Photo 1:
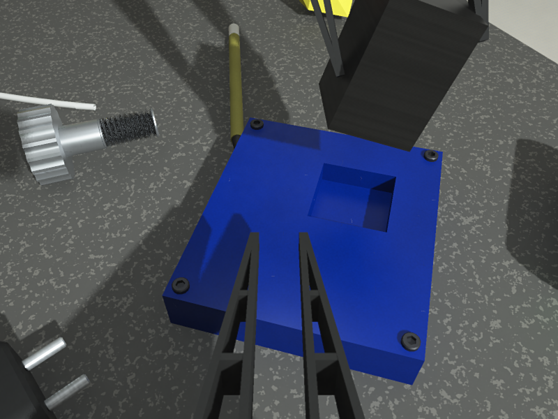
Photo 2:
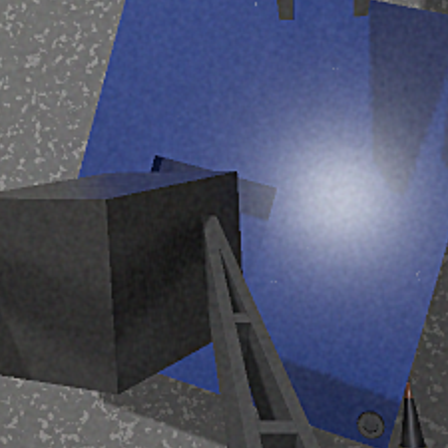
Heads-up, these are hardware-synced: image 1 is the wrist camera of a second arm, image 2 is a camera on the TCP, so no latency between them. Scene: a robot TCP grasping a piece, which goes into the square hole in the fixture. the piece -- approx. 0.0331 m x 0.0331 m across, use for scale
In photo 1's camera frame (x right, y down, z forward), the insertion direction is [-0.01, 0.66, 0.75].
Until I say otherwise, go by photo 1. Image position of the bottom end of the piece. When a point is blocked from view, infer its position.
[362, 116]
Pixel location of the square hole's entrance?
[353, 195]
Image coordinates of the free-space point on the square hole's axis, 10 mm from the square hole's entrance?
[356, 179]
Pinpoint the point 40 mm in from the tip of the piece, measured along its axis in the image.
[413, 18]
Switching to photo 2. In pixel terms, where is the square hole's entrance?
[198, 232]
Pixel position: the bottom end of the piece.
[173, 245]
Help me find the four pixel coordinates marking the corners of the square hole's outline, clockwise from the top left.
[155, 154], [277, 188], [242, 311], [122, 273]
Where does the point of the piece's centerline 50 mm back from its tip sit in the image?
[34, 291]
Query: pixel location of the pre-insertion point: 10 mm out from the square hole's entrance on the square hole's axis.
[192, 233]
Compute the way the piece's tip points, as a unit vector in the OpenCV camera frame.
[0.57, -0.10, 0.81]
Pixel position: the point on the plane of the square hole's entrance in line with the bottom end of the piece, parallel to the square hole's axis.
[203, 236]
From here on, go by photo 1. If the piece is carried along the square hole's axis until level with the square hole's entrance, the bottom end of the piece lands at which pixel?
[349, 193]
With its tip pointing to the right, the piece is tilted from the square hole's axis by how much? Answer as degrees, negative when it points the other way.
-16.8
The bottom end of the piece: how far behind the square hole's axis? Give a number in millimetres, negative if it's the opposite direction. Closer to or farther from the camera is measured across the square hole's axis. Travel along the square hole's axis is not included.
+0.9
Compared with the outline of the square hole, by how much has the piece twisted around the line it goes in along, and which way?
Anticlockwise, 16.5°.
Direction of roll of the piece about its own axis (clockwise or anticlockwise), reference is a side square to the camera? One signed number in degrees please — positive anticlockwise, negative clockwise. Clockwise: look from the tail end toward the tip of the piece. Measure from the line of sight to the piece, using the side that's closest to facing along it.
+23.0
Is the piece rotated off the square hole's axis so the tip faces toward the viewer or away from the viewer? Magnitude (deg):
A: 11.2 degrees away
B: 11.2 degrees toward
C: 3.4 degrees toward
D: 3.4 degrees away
B
